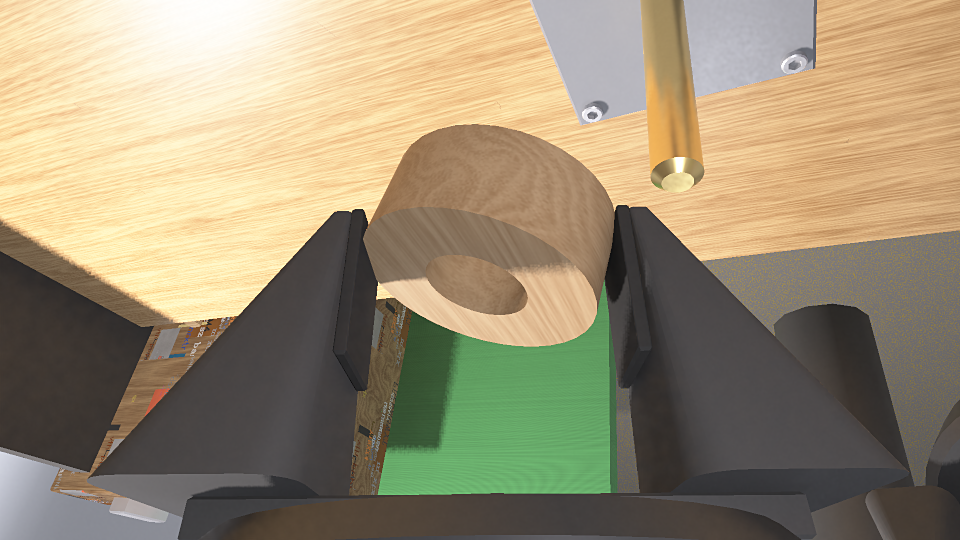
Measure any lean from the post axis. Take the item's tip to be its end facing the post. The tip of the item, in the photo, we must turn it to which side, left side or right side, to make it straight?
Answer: left
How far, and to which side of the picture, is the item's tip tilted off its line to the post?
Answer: 10.5° to the right
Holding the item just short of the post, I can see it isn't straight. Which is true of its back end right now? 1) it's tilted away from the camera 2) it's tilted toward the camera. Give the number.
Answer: 2
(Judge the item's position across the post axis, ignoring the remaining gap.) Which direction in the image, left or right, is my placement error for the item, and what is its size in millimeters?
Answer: Left, 33 mm
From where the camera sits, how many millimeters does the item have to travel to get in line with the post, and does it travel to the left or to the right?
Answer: 33 mm, to the right
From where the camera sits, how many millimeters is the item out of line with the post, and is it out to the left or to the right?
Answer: 33 mm, to the left
